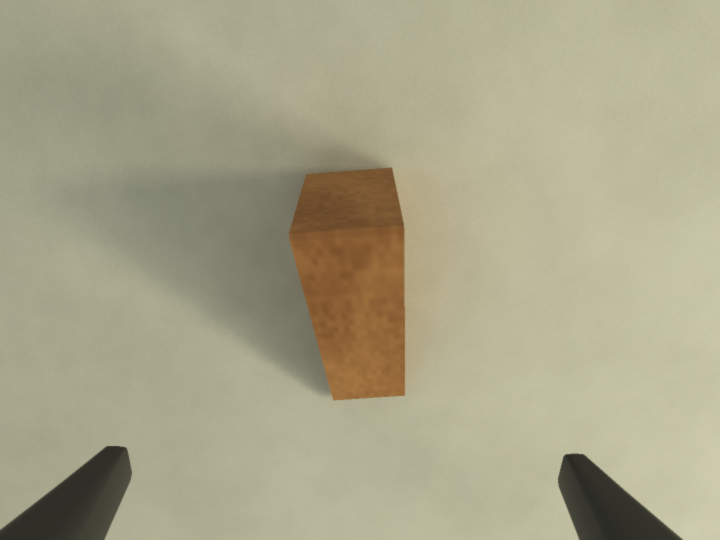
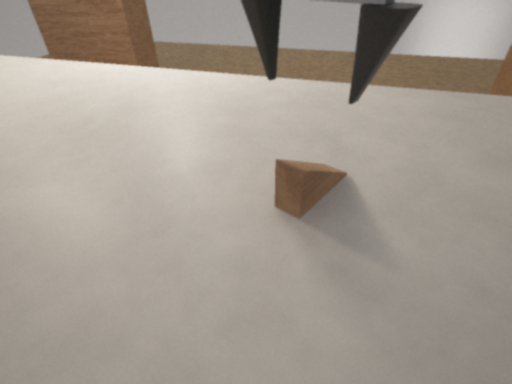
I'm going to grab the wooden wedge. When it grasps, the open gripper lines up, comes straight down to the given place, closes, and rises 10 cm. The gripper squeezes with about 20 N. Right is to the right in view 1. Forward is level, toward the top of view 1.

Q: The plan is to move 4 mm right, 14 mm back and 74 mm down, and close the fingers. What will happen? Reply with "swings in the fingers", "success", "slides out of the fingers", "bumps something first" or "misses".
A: success

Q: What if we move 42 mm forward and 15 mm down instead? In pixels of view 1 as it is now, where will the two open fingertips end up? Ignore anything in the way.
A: (116, 179) and (570, 191)

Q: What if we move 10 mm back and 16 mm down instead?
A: (170, 438) and (524, 444)

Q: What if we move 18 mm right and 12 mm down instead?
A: (255, 410) and (638, 417)

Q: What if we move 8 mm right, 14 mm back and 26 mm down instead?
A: (222, 419) and (546, 425)

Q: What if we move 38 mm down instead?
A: (192, 332) and (504, 339)

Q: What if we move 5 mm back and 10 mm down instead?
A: (154, 440) and (538, 446)
